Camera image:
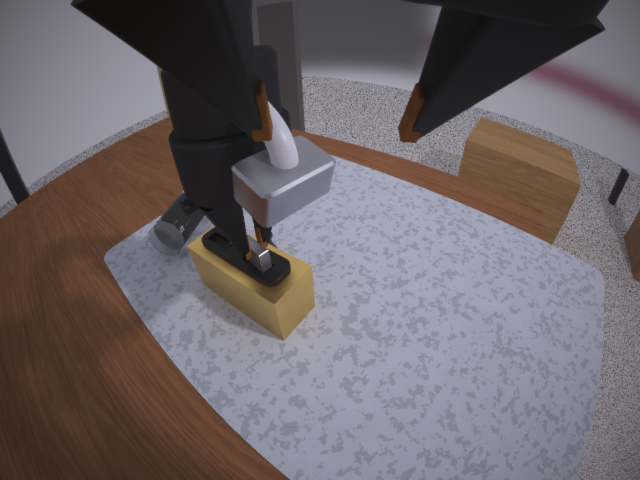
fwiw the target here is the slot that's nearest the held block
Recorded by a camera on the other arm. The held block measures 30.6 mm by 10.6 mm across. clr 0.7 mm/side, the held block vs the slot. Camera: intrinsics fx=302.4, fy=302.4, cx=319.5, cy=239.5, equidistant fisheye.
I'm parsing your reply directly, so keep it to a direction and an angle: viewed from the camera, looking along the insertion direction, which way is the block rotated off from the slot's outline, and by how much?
clockwise 9.3°

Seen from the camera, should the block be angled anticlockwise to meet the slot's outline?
Yes

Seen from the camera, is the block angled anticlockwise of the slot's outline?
No
